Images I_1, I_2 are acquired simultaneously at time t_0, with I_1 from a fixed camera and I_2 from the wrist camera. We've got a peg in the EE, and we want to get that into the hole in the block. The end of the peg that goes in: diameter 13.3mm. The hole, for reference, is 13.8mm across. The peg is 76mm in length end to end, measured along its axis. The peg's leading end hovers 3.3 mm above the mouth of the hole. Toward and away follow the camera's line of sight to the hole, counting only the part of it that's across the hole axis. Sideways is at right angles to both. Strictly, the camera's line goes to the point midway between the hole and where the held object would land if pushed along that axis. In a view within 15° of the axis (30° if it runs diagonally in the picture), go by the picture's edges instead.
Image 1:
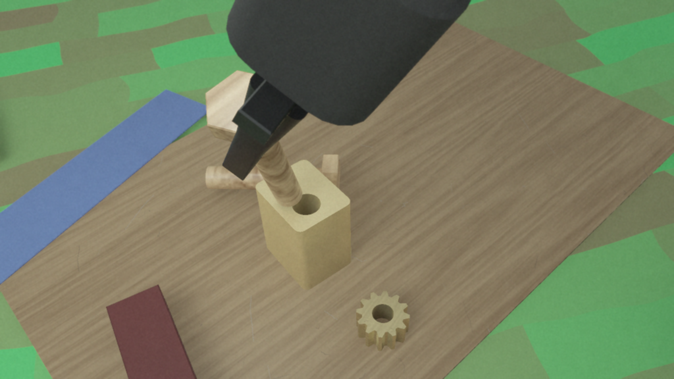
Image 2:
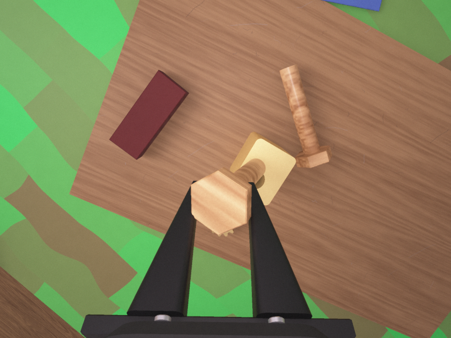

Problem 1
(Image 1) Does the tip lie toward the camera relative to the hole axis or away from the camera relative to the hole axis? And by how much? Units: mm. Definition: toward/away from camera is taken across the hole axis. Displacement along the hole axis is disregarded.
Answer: 5 mm away
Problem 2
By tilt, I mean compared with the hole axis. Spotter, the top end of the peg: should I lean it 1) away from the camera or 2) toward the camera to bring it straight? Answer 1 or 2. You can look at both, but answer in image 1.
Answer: 1
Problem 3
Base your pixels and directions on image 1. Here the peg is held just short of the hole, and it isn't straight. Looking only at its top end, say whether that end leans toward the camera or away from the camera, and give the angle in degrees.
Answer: Toward the camera, 16°
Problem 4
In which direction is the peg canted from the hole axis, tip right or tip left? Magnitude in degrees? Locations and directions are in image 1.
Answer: 10° right
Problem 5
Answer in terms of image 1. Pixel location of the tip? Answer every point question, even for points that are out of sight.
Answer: [288, 194]
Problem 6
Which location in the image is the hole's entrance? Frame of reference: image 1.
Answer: [306, 204]
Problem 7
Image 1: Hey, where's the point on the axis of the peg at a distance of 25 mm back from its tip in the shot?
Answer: [275, 169]
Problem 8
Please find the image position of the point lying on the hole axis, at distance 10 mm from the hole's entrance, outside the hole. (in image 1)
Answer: [304, 189]
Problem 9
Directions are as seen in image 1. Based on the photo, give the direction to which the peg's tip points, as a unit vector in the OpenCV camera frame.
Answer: [0.16, 0.45, 0.88]
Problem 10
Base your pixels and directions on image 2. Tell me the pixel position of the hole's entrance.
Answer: [255, 179]
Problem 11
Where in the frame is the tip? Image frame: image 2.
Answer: [255, 168]
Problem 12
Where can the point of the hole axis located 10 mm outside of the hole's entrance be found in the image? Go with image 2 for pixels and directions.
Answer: [256, 183]
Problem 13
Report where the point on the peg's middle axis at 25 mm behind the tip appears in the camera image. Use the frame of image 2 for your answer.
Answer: [246, 176]
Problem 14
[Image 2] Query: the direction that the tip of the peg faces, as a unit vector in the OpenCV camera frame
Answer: [0.30, -0.21, 0.93]
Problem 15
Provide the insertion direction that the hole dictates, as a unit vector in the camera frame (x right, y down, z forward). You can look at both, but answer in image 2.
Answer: [-0.01, -0.23, 0.97]
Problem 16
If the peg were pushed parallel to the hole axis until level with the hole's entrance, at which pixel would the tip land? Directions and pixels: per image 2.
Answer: [255, 167]
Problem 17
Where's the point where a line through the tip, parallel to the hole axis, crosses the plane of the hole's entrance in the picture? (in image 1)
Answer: [289, 199]
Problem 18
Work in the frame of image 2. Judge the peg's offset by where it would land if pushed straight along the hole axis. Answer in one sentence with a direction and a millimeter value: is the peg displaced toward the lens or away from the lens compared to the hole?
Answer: It is displaced 8 mm toward the lens.
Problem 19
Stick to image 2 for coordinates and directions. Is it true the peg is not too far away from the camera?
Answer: Yes
